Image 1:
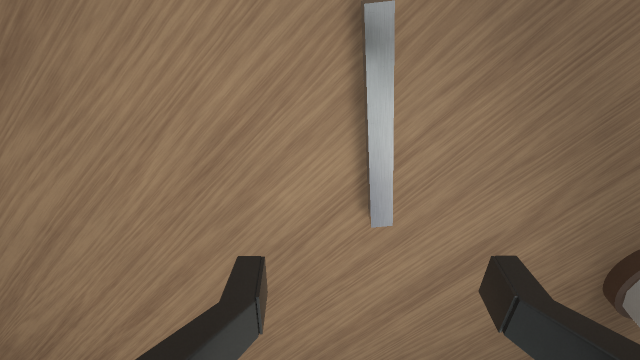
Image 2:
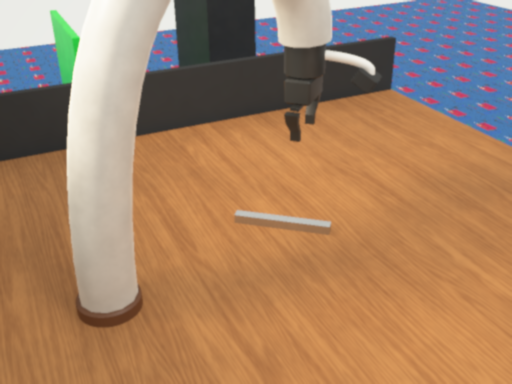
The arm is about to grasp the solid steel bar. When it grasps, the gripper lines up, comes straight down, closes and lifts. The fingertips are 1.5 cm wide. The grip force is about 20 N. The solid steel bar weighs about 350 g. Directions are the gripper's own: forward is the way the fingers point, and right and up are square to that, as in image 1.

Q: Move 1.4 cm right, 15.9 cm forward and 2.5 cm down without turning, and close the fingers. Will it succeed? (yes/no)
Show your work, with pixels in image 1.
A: Open fingertips: (311, 129) and (404, 130)
Their height above the table: 0.6 cm
Way in: clear.
The fingers overlap it by 0.9 cm from their tips.
Width at the pads: 1.7 cm
Once gripped, the pads press on it head-on.
Weight: about 350 g
Center of mass: (379, 129), 0.1 cm horizontally from the middle of where it's gripped
The pads can hold that.
Answer: yes
